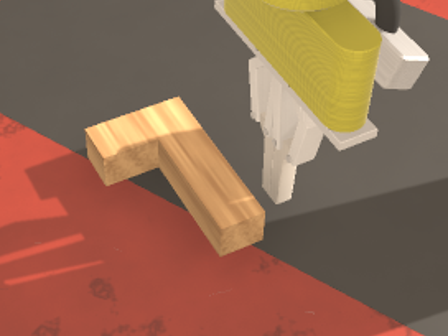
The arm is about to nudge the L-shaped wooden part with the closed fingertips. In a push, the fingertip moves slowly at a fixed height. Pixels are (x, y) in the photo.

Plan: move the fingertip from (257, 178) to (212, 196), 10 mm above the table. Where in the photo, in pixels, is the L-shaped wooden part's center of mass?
(179, 166)

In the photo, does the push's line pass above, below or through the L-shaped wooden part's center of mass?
Below it

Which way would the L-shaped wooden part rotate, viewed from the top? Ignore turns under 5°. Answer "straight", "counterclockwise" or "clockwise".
clockwise
